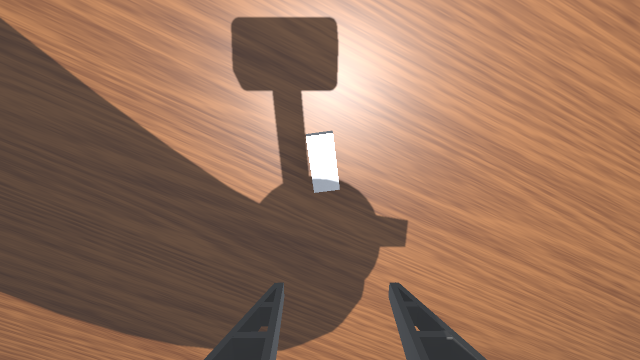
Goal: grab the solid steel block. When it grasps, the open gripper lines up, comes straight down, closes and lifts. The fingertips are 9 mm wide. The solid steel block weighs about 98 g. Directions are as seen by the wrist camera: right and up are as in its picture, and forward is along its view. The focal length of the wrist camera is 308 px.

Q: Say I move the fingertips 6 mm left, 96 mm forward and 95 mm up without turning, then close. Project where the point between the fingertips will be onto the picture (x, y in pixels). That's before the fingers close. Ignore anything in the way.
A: (322, 133)

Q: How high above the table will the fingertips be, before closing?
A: 4 mm

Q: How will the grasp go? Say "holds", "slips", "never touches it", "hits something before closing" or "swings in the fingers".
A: holds

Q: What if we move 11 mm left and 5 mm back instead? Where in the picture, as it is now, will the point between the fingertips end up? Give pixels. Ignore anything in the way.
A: (314, 293)

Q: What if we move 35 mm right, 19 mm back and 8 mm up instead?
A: (415, 287)
